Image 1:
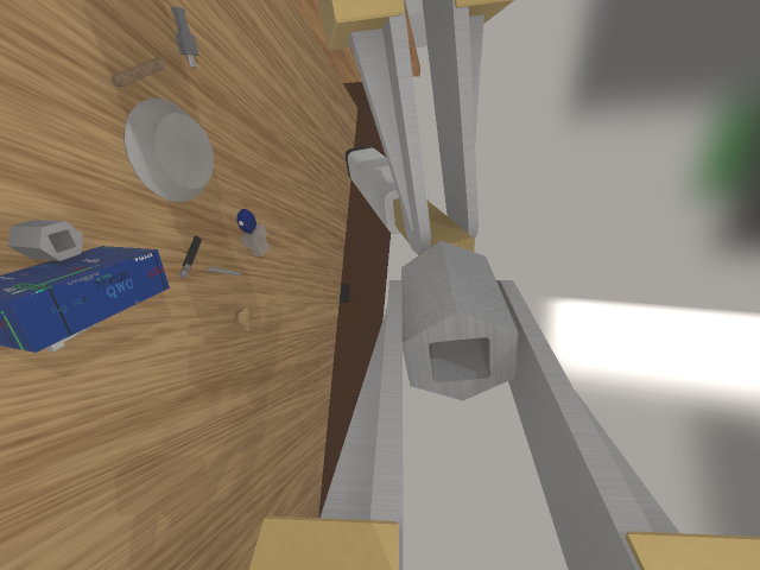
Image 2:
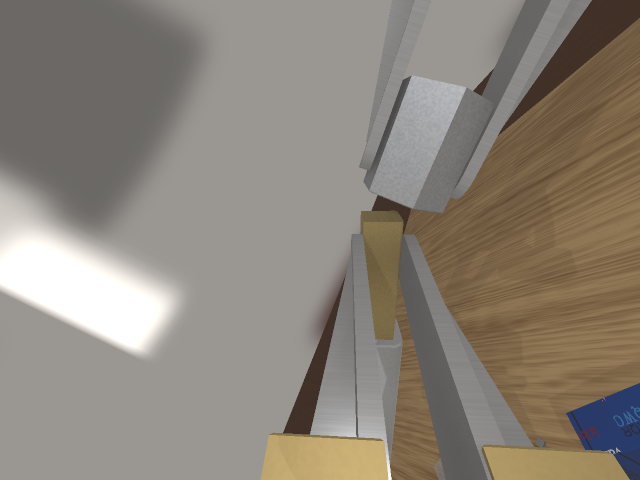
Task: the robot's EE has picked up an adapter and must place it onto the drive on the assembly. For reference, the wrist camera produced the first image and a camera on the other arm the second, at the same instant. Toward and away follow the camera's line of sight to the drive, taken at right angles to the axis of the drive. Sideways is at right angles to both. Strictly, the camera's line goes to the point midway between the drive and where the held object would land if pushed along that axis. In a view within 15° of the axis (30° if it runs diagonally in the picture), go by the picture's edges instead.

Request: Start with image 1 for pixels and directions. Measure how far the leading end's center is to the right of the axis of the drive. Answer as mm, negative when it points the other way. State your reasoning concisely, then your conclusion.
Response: Leading end at (444, 281), drive at (455, 260)
Gap along the axis ≈ 5.7 mm
Pushed straight on, it lands at (437, 272)
Its miss has a component of 22.2 px to the left
Scale that way ≈ 3.2 px/mm
Offset = 22.2 / 3.2 = 6.9 mm
=> -6.9

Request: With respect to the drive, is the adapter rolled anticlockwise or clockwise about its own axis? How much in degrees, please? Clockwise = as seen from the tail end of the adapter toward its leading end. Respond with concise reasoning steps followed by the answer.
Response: Across its leading end, its midline runs from (404, 286) to (486, 276)
Matched to the drive, that would run from (404, 284) to (486, 278)
So it's rolled about 4° anticlockwise
=> 4° anticlockwise
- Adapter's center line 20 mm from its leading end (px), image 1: (453, 324)
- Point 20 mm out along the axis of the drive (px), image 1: (488, 294)
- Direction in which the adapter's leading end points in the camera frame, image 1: [0.05, -0.56, 0.83]
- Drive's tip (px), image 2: (381, 216)
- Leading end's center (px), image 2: (400, 197)
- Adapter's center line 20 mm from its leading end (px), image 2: (425, 135)
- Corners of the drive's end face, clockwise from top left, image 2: (360, 210), (396, 210), (404, 221), (363, 221)
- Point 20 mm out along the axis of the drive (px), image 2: (384, 153)
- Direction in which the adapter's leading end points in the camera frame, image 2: [-0.28, 0.88, 0.38]
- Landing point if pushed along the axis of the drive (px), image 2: (399, 213)
